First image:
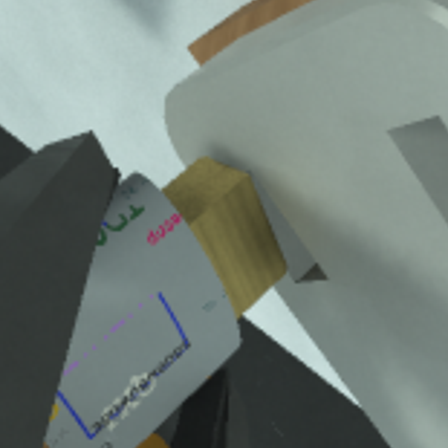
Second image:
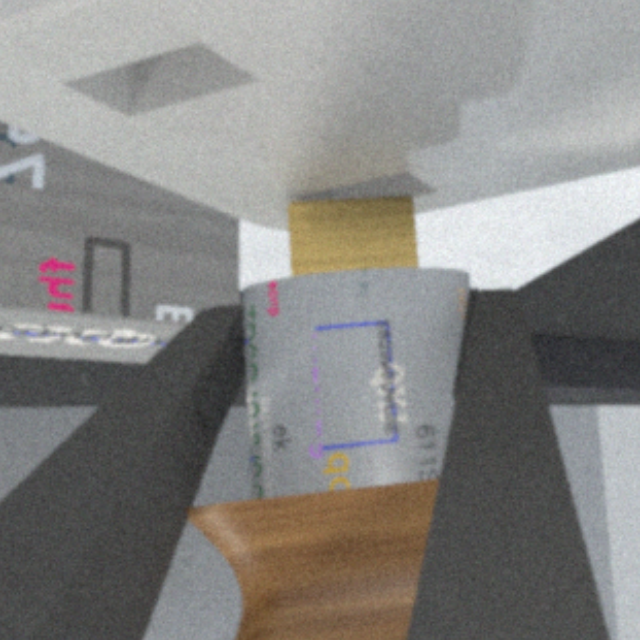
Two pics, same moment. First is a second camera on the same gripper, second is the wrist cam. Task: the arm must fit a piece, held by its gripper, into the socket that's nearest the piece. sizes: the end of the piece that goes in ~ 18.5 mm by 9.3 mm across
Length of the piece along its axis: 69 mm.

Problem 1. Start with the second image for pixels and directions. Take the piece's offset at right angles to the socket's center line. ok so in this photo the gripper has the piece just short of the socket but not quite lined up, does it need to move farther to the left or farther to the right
farther to the right
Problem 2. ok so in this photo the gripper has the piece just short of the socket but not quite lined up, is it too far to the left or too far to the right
too far to the left
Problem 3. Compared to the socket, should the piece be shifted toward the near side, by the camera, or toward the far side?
Toward the near side, 3.4 mm.
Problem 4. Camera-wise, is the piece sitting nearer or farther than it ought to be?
farther
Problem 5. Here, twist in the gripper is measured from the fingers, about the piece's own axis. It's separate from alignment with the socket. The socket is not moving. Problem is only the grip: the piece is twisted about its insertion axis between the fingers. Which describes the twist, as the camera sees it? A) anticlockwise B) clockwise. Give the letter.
B
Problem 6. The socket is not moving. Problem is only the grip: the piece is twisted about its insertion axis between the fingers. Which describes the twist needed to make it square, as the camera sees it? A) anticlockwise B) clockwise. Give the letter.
A
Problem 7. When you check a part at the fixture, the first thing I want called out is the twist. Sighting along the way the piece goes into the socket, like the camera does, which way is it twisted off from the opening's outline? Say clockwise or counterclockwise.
clockwise
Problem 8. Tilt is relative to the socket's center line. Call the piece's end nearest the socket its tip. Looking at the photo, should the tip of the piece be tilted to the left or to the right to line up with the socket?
To the right.
